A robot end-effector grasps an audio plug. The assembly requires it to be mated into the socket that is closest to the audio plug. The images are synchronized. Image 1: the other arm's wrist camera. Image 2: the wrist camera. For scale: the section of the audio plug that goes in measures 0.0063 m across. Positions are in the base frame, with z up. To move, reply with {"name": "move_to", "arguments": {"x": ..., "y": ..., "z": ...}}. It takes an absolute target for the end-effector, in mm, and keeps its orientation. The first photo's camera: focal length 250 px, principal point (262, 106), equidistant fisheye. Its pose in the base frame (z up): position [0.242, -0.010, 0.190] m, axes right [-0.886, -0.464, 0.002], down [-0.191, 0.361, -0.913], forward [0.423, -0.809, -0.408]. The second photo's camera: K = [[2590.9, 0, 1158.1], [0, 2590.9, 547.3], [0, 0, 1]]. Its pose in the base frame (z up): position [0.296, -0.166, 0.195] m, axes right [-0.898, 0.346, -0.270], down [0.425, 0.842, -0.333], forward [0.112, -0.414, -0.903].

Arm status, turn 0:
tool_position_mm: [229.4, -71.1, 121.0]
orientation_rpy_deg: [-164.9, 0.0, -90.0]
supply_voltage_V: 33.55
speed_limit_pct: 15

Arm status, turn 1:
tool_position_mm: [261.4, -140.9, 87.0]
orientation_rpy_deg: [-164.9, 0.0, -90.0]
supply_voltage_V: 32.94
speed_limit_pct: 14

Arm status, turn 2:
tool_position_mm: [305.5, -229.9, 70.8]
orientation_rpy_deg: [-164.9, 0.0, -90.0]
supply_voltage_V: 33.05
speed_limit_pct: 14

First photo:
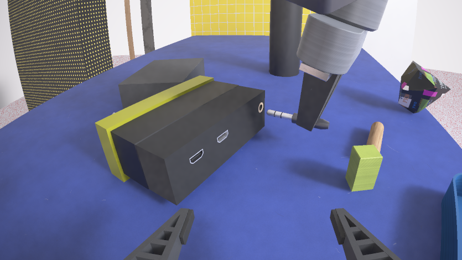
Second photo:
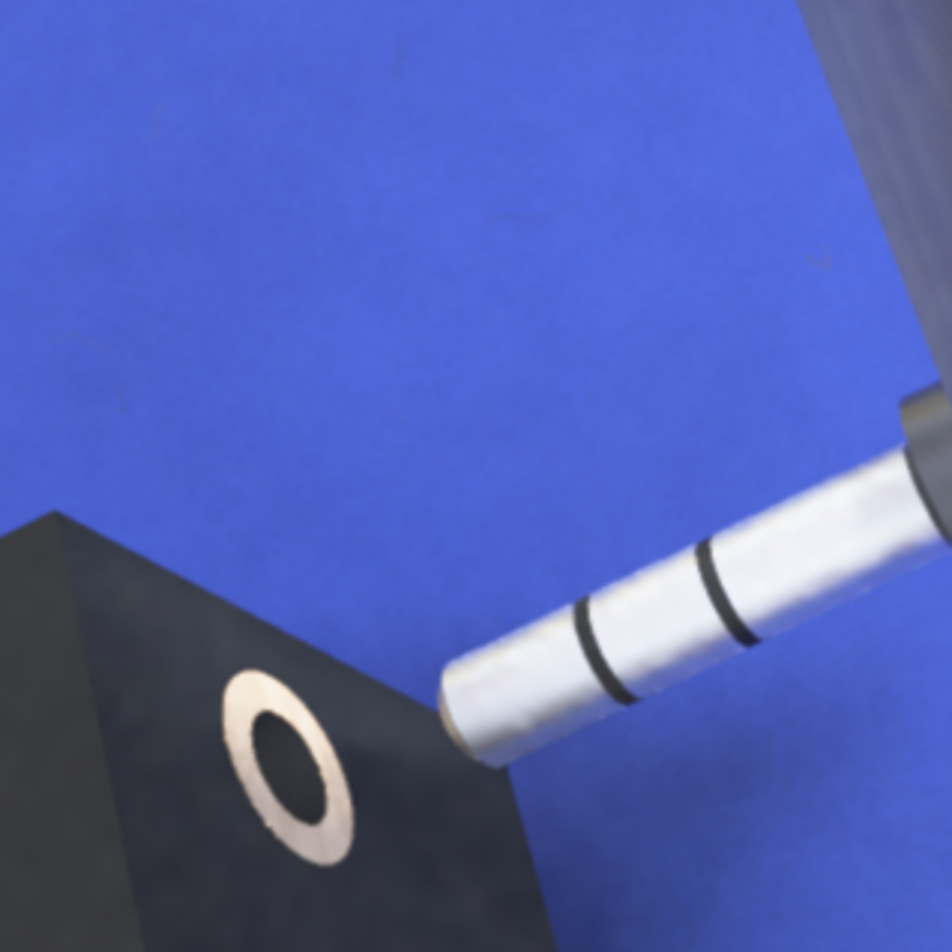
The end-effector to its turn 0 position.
{"name": "move_to", "arguments": {"x": 229.4, "y": -71.1, "z": 121.0}}

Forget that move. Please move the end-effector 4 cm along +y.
{"name": "move_to", "arguments": {"x": 305.5, "y": -189.9, "z": 70.8}}
